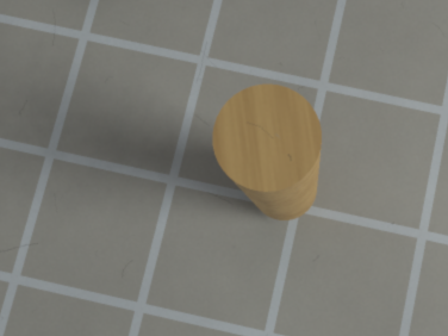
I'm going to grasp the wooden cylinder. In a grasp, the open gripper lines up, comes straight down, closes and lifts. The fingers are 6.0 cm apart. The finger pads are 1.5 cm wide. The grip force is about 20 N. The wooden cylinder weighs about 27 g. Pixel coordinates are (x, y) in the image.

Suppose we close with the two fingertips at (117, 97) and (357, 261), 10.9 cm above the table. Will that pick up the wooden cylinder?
No
